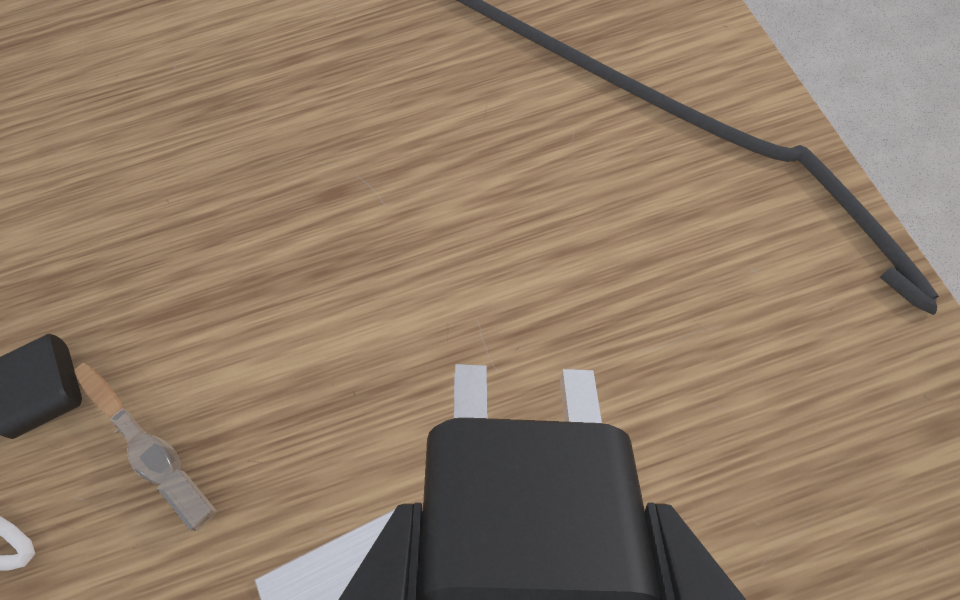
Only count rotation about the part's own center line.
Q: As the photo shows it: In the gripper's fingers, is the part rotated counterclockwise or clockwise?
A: Clockwise

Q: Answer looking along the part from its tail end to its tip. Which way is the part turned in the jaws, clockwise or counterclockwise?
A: Clockwise

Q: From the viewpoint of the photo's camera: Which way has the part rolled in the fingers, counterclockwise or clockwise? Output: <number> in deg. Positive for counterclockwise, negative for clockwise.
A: -4.2

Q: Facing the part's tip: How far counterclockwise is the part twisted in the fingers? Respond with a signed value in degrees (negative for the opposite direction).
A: 4.2
